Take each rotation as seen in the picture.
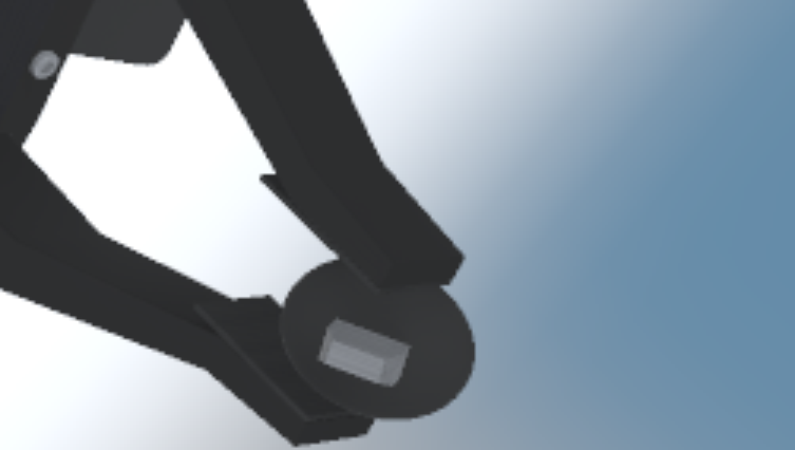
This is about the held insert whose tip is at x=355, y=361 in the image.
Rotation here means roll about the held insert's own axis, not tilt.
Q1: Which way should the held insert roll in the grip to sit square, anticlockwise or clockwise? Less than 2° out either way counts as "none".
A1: Clockwise
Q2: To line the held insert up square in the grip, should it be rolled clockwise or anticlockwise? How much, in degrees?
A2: Clockwise, 11.0°
